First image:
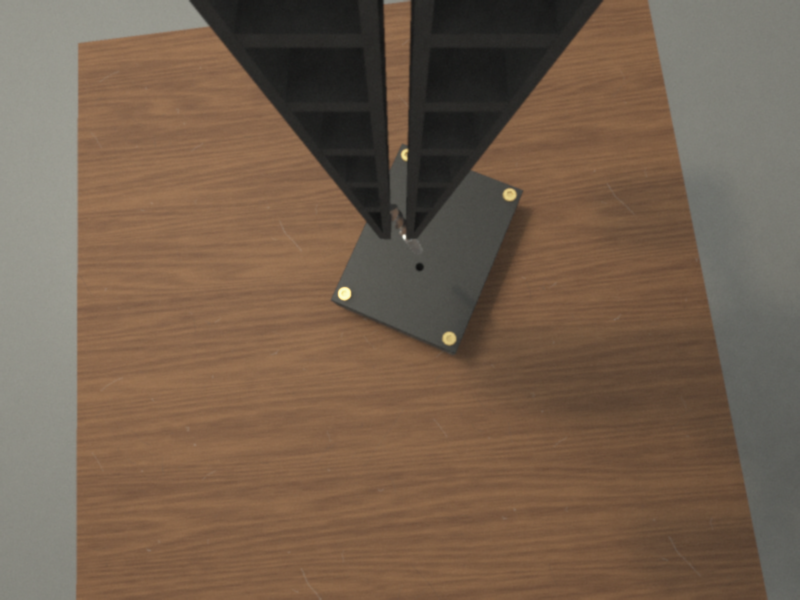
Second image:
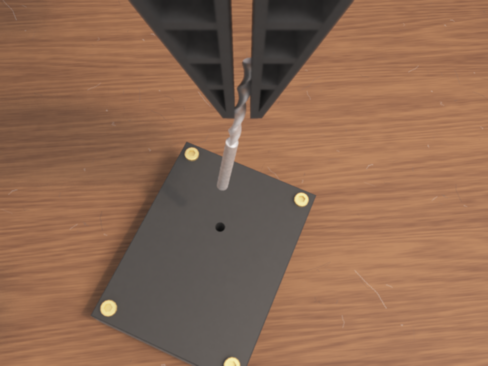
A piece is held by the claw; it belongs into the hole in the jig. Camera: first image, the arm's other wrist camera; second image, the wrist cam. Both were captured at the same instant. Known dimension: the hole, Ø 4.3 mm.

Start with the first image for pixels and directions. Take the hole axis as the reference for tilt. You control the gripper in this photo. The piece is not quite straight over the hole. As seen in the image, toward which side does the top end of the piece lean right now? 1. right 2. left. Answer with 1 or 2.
2
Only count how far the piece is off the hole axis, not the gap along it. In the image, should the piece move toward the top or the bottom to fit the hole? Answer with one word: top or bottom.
top
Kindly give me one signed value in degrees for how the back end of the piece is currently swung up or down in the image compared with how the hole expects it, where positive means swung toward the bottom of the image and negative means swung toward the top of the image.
+5°
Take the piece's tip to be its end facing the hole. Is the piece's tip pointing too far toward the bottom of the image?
No
